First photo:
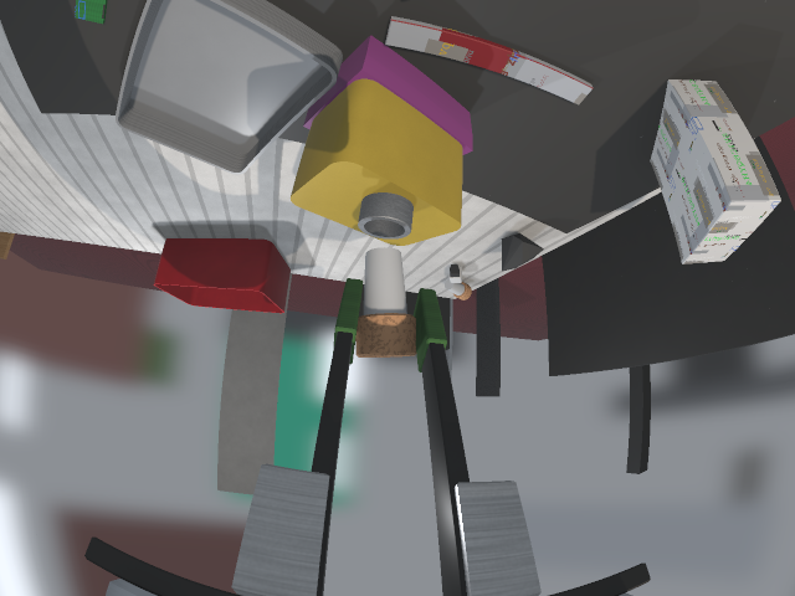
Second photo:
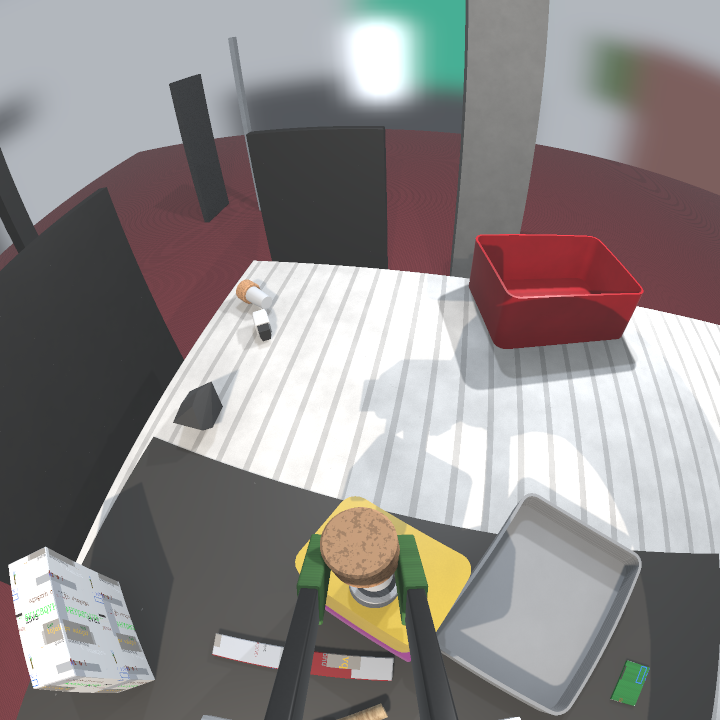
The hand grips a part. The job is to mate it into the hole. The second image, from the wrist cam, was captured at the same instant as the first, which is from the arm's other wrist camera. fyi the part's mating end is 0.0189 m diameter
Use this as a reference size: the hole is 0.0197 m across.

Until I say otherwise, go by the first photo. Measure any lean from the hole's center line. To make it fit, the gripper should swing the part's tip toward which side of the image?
Right

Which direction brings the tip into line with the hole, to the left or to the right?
left

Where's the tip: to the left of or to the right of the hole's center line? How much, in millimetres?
right, 1.0 mm

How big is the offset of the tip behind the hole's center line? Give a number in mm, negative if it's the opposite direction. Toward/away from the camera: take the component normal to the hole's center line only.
-1.4

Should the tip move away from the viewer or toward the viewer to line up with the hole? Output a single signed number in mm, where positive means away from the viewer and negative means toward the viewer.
1.4

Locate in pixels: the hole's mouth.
(384, 229)

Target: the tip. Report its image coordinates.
(383, 253)

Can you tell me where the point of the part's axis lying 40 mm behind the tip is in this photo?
(386, 341)

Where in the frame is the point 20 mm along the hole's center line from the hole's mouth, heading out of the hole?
(379, 268)

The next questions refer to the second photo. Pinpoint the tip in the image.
(374, 574)

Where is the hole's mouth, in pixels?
(375, 578)

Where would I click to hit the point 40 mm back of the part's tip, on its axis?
(360, 546)

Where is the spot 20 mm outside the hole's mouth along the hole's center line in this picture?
(377, 567)

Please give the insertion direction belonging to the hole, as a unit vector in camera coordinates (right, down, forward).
[0.00, 0.72, 0.69]

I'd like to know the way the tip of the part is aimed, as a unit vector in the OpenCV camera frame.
[0.15, 0.71, 0.69]

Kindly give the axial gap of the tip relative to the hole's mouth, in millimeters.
13.0 mm

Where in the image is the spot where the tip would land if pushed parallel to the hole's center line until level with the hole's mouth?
(373, 580)

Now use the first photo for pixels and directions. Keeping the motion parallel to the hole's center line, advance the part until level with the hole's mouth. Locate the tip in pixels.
(386, 228)

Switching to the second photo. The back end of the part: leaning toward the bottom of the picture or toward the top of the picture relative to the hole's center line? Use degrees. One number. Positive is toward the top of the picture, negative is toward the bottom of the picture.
0

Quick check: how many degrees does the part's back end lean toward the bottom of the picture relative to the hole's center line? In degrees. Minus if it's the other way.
0
